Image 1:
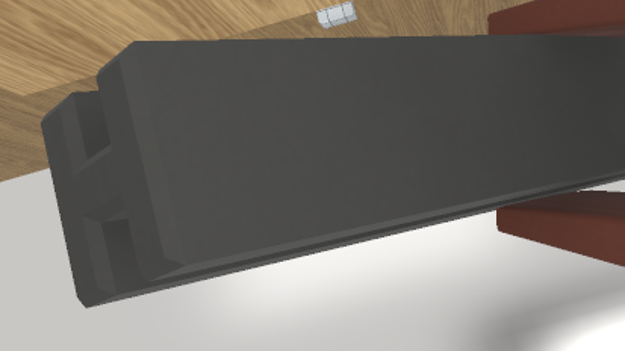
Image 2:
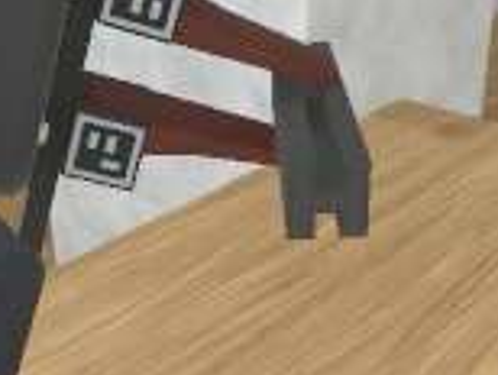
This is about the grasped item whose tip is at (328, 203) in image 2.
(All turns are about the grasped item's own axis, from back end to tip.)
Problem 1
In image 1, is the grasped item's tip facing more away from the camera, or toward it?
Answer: Toward

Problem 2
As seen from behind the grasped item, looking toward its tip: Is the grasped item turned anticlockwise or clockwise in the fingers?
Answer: Clockwise
